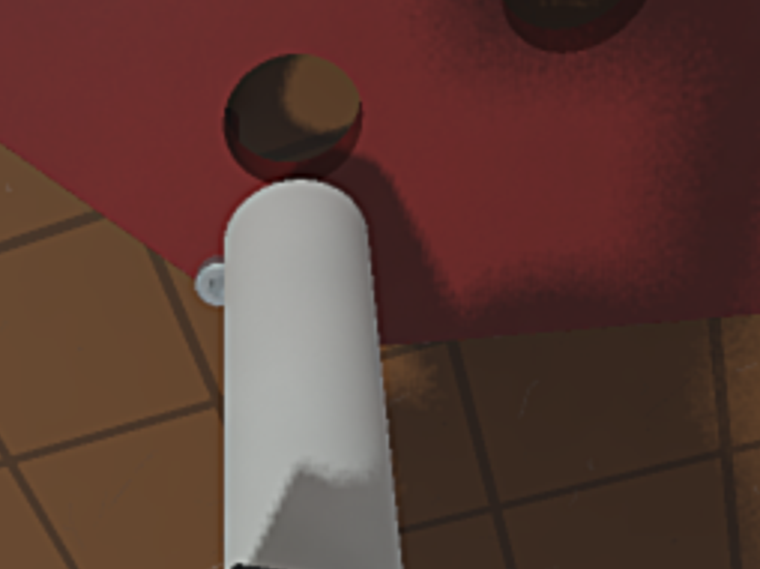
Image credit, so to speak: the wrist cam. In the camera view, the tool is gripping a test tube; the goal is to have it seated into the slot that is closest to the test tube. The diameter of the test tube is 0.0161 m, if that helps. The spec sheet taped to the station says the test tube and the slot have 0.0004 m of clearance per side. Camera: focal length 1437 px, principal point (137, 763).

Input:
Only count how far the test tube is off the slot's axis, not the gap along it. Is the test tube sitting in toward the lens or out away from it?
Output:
out
